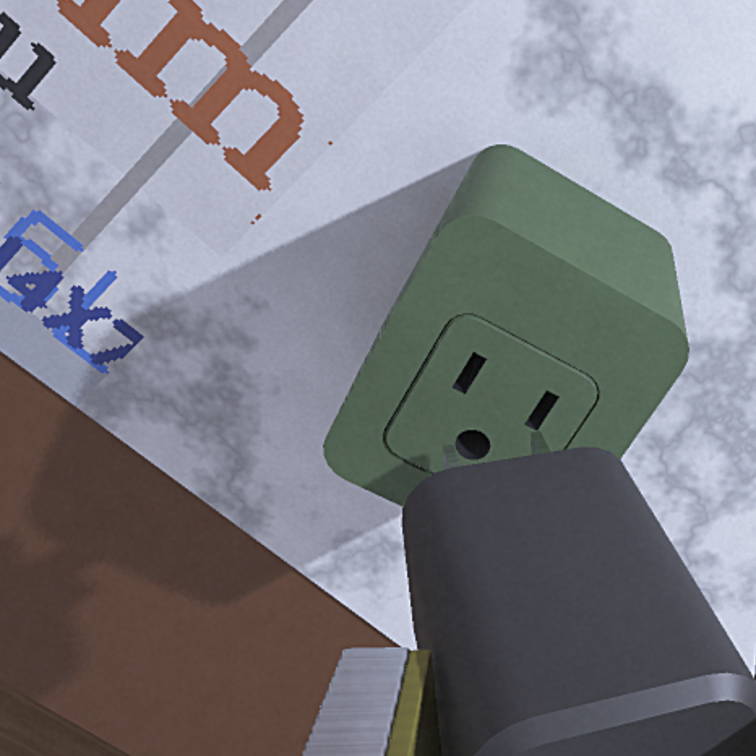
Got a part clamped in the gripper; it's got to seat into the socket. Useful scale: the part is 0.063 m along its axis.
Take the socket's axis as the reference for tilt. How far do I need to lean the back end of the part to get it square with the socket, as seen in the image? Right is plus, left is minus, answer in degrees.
-17°

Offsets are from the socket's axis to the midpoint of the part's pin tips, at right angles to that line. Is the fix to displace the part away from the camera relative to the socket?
No

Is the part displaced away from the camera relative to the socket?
Yes

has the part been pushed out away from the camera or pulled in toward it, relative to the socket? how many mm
pushed out away from the camera, 4.2 mm

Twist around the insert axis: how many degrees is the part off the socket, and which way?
31°, counterclockwise

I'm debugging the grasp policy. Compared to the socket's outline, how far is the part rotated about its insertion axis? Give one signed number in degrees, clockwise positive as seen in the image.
-31°

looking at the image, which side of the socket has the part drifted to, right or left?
right

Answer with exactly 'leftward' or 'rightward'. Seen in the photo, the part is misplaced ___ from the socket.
rightward
